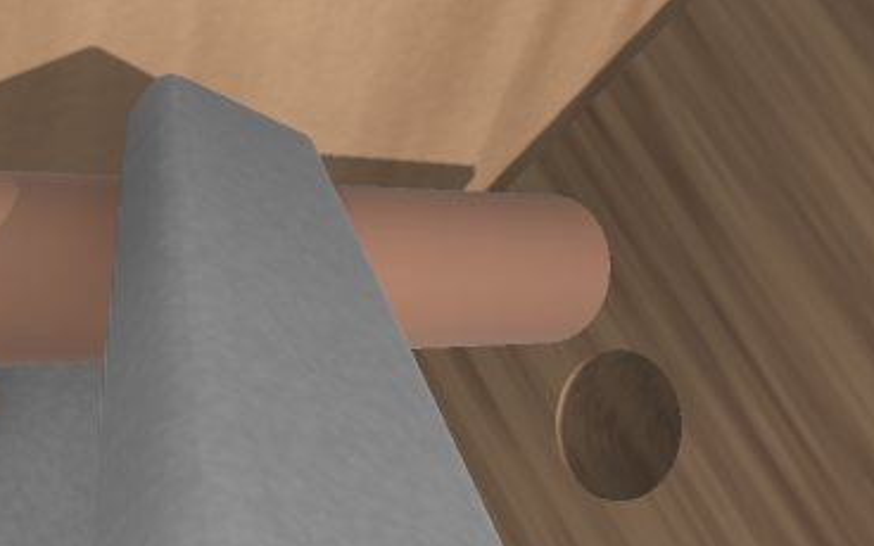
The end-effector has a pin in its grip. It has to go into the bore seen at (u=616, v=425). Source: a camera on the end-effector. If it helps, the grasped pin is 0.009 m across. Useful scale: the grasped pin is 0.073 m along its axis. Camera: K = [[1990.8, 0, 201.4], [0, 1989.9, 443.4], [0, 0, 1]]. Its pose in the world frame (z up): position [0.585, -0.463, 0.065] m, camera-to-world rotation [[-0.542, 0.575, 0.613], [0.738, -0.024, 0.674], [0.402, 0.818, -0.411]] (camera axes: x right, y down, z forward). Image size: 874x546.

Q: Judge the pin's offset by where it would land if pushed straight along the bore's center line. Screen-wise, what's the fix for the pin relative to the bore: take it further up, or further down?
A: Take it further down on the screen.
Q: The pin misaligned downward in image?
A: No
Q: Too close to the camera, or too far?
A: Too far.
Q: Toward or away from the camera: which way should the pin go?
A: Toward the camera
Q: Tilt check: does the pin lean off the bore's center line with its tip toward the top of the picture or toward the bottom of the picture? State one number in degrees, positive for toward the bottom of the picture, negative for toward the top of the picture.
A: -2.1
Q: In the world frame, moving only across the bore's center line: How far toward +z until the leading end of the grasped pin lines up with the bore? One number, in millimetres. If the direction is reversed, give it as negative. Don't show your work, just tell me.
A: 9.3
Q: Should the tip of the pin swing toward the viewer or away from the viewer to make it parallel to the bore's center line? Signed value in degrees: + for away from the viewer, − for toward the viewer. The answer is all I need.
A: -1.5
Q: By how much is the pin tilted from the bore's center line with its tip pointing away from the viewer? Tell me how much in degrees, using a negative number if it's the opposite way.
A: 1.5
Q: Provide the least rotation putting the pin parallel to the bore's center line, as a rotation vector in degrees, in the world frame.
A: [3, 0, 0]
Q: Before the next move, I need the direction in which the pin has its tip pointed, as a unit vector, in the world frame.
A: [0.00, 1.00, -0.04]
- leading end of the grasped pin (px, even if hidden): [555, 268]
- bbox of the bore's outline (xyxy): [555, 349, 681, 501]
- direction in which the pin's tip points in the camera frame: [0.72, -0.06, 0.69]
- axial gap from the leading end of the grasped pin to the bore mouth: 2.4 mm
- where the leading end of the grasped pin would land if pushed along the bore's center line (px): [579, 270]
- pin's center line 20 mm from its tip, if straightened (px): [326, 255]
